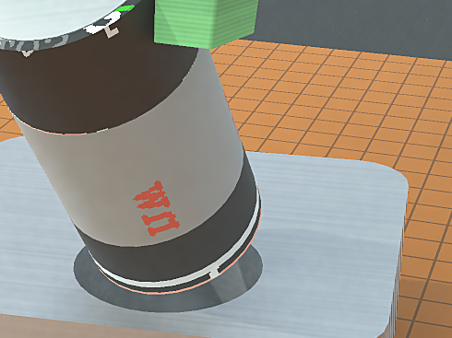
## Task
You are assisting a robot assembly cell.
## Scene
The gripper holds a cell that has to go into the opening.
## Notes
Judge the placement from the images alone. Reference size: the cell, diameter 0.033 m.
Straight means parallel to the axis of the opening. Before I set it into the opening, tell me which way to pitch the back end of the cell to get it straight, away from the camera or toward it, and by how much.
Away from the camera by 24°
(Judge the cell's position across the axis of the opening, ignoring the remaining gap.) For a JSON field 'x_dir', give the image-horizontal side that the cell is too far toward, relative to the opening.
right
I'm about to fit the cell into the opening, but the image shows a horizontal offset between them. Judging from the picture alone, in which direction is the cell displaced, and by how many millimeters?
Right, 1.4 mm.
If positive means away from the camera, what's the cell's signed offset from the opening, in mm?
-0.7 mm
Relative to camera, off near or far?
Near
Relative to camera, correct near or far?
Far
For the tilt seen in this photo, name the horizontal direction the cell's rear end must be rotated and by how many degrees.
Right, 16°
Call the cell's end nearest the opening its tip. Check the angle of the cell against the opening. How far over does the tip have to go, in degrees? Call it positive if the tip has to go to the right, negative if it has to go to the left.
-16°
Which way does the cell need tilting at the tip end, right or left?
Left
